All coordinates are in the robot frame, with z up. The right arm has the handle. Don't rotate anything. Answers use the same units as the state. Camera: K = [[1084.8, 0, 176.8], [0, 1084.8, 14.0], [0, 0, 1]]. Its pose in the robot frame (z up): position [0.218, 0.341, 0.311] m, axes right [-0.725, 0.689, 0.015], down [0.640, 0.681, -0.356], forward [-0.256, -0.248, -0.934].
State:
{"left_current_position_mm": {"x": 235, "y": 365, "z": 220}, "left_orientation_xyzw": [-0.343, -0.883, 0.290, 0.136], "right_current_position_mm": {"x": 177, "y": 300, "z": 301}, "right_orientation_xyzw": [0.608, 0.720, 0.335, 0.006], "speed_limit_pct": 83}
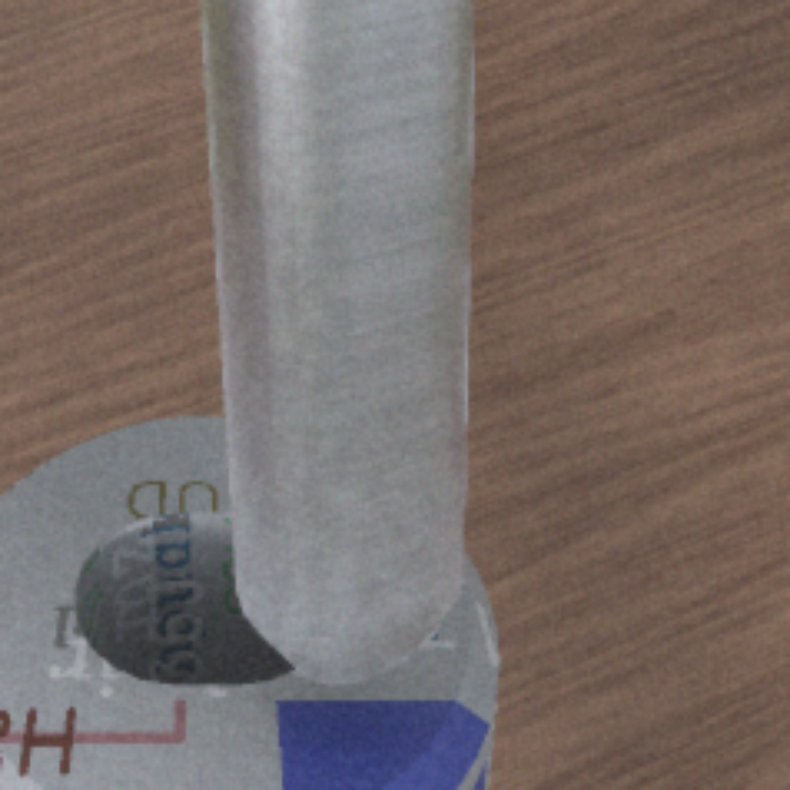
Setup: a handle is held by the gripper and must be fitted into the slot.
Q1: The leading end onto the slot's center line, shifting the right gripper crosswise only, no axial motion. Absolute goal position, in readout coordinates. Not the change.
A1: {"x": 180, "y": 292, "z": 296}
